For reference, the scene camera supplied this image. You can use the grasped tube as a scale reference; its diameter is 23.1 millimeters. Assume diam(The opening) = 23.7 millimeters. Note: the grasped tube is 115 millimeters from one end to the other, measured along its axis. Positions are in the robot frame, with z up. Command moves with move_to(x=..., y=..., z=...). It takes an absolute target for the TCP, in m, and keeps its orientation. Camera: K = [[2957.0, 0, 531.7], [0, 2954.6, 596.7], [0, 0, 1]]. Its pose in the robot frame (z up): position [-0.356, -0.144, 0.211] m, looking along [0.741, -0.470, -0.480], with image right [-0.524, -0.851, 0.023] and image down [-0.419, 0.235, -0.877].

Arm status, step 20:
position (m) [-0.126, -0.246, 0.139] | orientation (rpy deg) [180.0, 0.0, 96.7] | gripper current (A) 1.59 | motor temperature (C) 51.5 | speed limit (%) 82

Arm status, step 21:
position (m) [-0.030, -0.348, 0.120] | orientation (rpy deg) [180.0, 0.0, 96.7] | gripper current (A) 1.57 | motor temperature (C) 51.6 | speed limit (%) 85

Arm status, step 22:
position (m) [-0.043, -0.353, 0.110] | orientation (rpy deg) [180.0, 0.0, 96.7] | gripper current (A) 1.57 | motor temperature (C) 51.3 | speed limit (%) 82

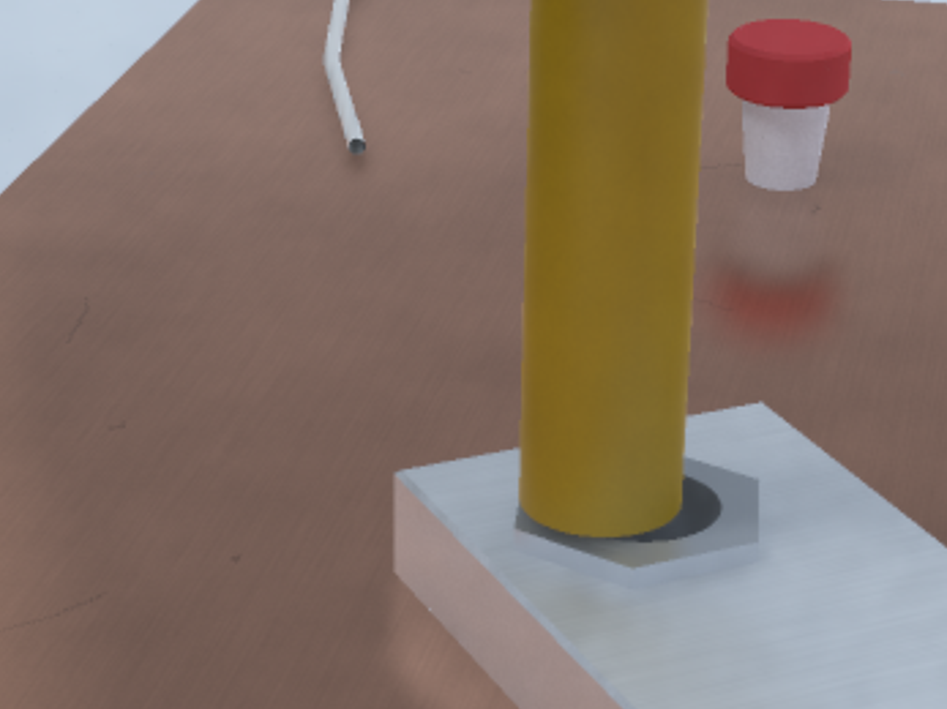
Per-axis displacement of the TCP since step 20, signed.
[0.083, -0.107, -0.029]
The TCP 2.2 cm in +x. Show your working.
Now at [-0.043, -0.353, 0.110]
Move by [0.022, 0.000, 0.000]
x: -0.043 + 0.022 = -0.021
y: -0.353 + 0.000 = -0.353
z: 0.110 + 0.000 = 0.110
Final answer: move_to(x=-0.021, y=-0.353, z=0.110)
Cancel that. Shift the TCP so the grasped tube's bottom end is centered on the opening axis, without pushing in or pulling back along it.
move_to(x=-0.045, y=-0.359, z=0.110)
